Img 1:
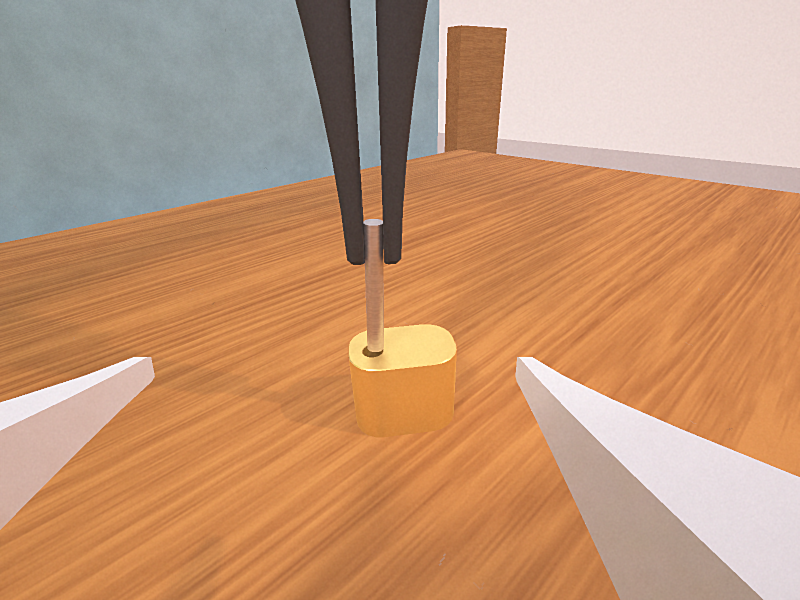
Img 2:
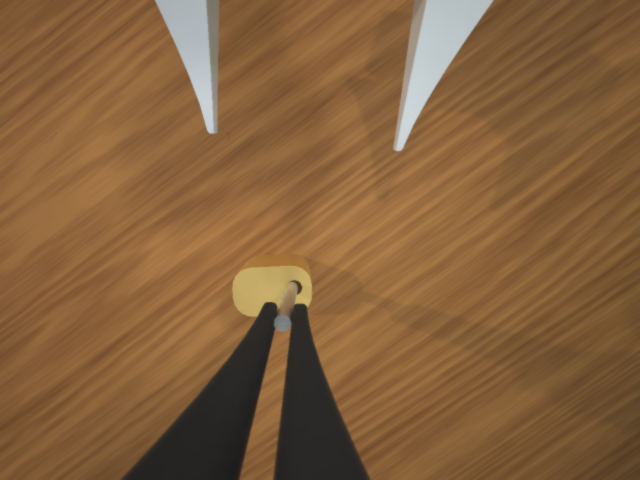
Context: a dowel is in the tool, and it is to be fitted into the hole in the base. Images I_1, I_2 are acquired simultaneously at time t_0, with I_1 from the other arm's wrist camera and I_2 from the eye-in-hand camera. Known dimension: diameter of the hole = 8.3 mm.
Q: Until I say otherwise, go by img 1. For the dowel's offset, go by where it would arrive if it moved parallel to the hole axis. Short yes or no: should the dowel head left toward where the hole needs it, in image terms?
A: Yes
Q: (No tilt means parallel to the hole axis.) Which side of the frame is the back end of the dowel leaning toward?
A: Right
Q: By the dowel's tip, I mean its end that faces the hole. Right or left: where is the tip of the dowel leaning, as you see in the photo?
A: left
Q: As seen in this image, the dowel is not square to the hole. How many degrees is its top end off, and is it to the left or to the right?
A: 3 degrees, to the right
